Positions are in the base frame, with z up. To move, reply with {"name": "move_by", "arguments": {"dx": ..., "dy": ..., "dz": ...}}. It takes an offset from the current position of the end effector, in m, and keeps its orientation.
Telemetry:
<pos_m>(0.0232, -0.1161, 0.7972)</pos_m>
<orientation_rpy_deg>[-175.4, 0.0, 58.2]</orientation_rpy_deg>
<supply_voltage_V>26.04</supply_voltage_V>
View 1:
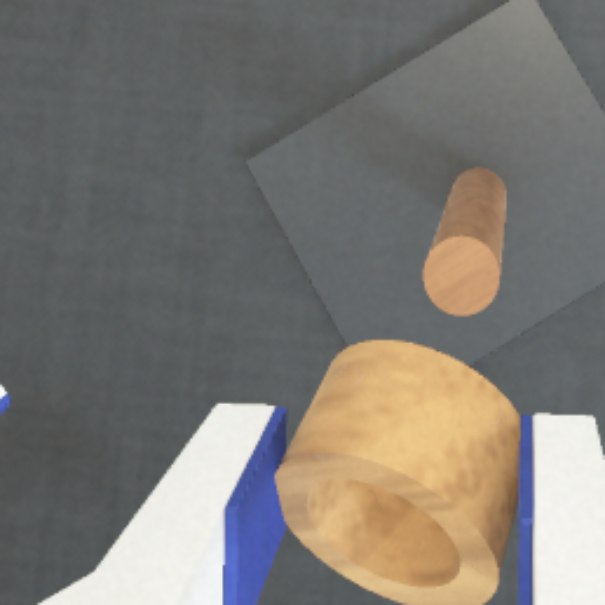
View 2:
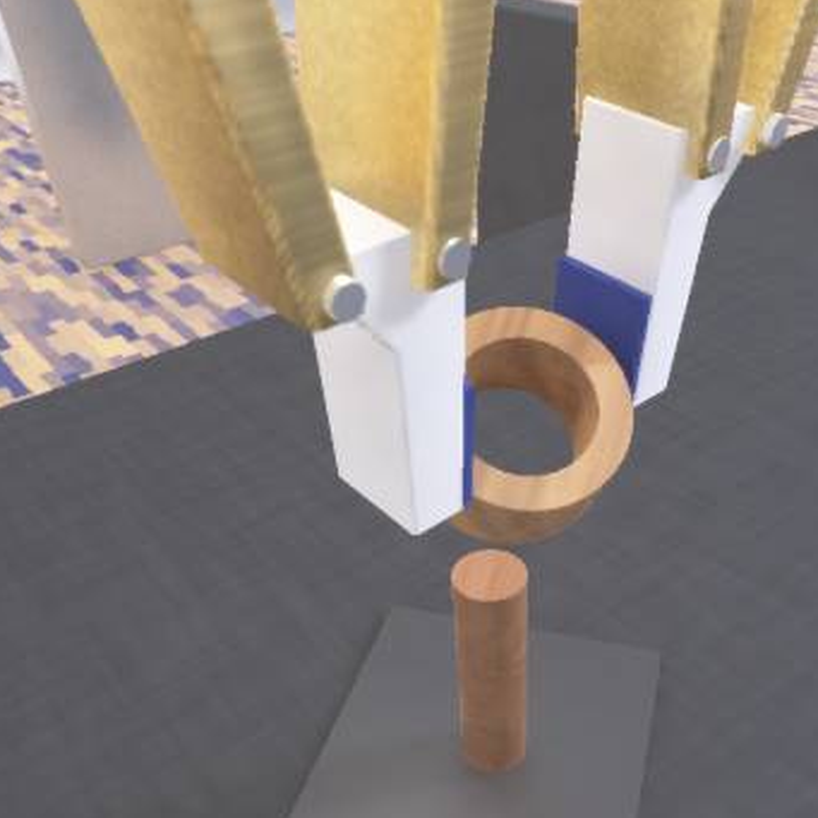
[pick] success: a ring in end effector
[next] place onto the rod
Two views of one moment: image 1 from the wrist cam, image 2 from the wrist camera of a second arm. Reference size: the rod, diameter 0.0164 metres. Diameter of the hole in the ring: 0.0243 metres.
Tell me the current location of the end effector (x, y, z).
(0.0232, -0.1161, 0.7972)
